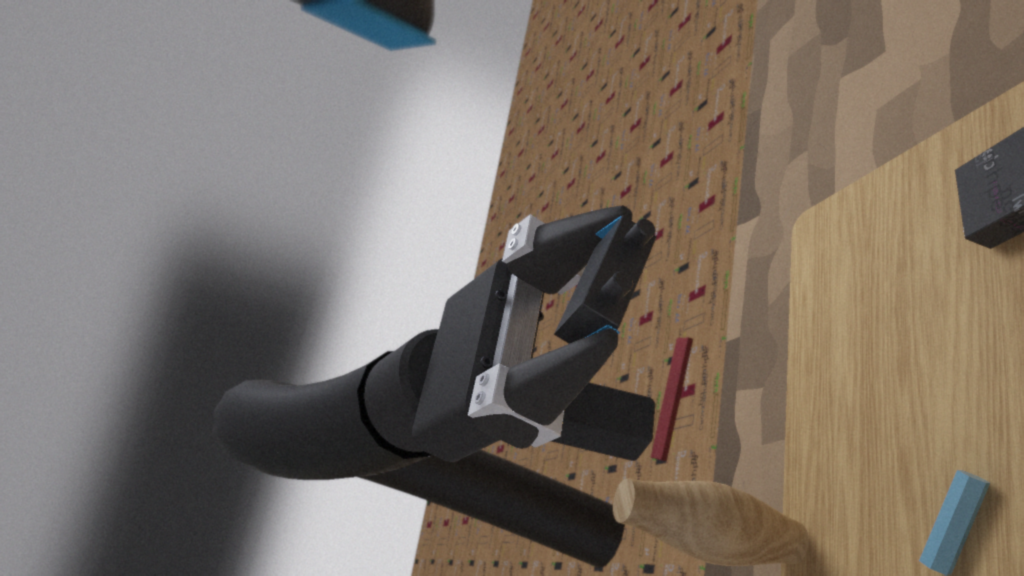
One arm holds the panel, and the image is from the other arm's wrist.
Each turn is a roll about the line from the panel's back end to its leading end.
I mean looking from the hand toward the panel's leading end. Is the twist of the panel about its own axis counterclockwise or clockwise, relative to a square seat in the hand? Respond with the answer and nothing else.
Counterclockwise

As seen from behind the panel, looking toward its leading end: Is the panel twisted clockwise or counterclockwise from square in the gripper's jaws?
Counterclockwise
